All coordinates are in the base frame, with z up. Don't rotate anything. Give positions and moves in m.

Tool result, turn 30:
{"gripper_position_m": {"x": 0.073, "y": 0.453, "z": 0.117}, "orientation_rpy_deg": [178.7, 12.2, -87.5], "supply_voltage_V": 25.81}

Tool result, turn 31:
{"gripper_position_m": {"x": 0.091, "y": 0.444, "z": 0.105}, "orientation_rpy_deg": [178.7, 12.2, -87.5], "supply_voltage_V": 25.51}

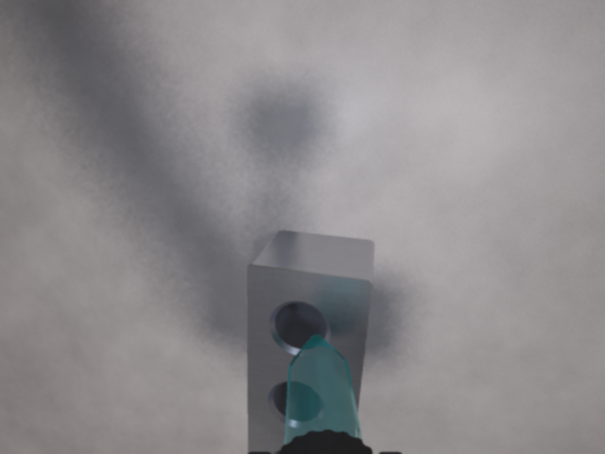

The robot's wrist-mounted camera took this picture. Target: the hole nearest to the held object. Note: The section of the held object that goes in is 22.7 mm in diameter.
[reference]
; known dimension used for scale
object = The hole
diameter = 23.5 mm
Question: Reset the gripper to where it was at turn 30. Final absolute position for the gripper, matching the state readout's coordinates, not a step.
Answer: {"x": 0.073, "y": 0.453, "z": 0.117}
